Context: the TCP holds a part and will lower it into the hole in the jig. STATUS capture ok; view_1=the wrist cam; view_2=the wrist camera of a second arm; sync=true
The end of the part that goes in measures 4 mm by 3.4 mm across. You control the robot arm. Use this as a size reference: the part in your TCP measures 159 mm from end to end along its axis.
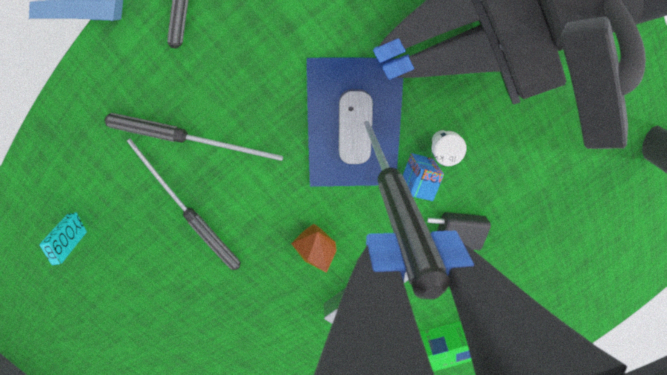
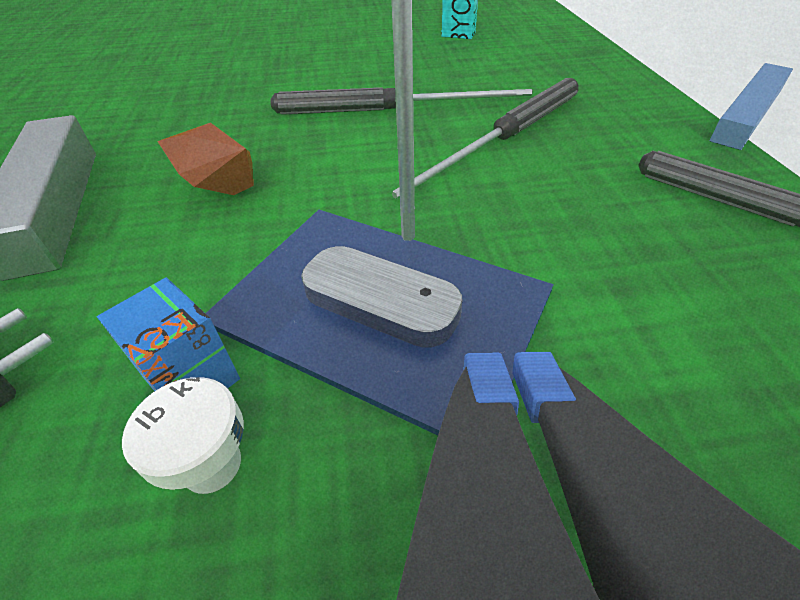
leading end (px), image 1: [366, 123]
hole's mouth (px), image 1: [350, 108]
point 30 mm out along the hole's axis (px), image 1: [354, 120]
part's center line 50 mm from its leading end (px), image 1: [378, 150]
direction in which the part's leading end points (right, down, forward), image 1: [-0.05, -0.47, 0.88]
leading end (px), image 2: [408, 237]
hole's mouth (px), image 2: [425, 292]
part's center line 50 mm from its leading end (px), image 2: [403, 52]
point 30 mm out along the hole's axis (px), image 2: [426, 221]
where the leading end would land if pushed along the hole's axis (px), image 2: [409, 306]
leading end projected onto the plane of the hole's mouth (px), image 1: [361, 111]
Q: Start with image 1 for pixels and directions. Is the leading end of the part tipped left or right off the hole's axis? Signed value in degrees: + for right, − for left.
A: -1
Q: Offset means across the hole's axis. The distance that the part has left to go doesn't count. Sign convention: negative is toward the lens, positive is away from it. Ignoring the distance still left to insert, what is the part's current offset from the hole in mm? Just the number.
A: 4.6
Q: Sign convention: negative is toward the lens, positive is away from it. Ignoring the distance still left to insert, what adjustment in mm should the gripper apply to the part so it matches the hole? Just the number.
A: -4.6
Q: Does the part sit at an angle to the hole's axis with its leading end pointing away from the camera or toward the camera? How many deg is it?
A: 0°
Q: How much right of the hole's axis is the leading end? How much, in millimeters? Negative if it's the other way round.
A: 7.1
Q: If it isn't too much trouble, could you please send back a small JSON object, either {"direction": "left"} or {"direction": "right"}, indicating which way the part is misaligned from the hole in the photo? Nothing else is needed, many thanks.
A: {"direction": "right"}
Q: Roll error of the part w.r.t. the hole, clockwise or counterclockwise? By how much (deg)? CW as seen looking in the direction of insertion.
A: Can't tell exactly from this view: somewhere between 5° counterclockwise and 34° counterclockwise. A closer look or another angle would help.
